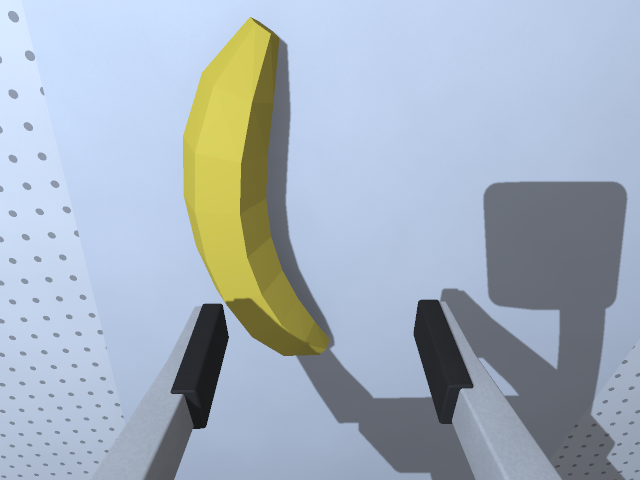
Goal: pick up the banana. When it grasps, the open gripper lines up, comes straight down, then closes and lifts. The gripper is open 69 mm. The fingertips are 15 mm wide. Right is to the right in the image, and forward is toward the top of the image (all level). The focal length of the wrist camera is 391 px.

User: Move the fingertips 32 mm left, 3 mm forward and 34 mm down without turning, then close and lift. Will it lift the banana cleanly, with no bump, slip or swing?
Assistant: Yes.

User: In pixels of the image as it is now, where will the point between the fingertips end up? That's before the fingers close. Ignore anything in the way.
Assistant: (247, 260)

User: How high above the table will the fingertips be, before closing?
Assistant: 8 mm
